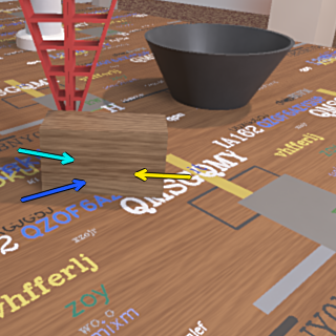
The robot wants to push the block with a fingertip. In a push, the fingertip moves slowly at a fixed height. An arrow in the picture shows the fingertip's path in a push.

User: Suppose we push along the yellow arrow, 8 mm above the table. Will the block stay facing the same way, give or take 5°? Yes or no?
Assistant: Yes
